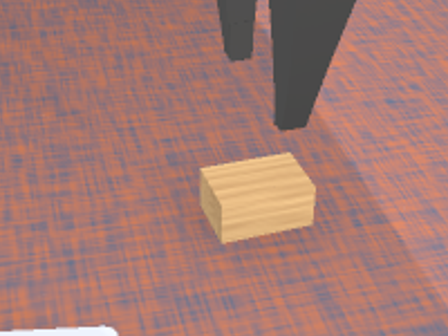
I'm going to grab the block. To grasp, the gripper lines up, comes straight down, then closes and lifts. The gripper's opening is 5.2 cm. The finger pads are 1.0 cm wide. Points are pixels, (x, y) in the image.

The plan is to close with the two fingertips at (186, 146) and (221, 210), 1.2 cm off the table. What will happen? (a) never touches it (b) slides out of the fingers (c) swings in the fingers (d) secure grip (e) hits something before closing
e
